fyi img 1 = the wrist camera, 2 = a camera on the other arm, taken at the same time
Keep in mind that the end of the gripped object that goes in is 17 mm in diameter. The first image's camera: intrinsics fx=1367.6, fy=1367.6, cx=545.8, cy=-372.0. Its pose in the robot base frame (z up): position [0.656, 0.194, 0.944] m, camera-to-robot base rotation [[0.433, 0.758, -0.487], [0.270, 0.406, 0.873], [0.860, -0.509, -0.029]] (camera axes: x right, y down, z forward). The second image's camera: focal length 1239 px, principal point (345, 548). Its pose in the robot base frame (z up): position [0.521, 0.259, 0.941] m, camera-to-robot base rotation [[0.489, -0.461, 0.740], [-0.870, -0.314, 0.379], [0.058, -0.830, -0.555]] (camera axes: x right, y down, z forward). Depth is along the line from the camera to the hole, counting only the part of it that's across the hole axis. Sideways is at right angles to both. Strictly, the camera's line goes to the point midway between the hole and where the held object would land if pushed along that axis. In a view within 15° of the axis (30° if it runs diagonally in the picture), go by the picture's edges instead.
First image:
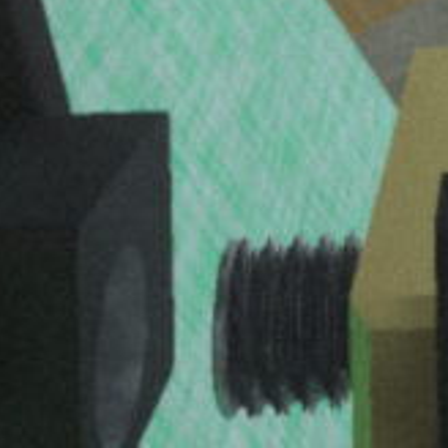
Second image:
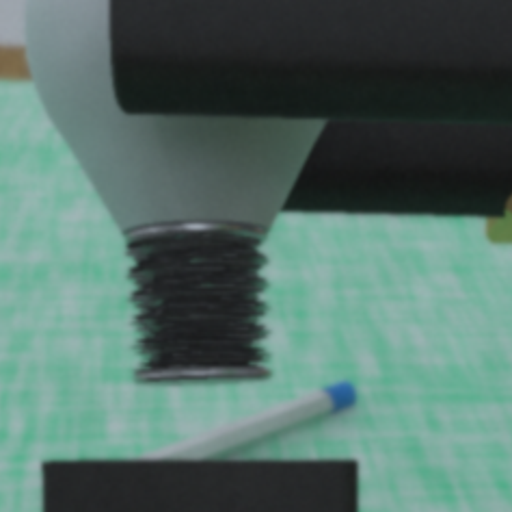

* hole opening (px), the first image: (122, 345)
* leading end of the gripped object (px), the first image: (225, 327)
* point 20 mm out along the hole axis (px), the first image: (329, 337)
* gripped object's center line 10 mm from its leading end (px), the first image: (325, 320)
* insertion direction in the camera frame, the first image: [-1.00, 0.02, -0.03]
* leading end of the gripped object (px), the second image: (203, 382)
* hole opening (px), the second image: (246, 459)
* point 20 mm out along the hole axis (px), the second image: (244, 283)
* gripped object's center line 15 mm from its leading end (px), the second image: (197, 250)
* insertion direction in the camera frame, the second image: [0.00, 1.00, 0.08]
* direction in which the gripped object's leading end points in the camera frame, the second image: [0.04, 0.99, 0.09]
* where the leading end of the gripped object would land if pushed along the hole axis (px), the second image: (204, 459)
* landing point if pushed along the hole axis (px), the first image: (136, 330)
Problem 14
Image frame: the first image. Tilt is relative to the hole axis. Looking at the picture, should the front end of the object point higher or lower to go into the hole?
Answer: higher
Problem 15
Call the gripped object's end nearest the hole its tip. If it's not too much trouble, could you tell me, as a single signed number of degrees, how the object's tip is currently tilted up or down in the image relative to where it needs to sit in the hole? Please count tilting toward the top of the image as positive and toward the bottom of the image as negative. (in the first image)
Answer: -2°
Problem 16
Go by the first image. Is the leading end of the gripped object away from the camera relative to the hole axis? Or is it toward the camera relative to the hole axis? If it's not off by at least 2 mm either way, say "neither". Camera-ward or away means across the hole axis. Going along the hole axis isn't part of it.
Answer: away
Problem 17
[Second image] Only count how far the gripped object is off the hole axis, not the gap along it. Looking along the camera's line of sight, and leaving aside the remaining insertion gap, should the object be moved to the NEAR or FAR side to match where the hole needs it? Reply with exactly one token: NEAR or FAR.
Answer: NEAR
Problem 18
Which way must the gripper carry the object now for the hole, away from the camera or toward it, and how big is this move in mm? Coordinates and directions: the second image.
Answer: Toward the camera, 1.5 mm.
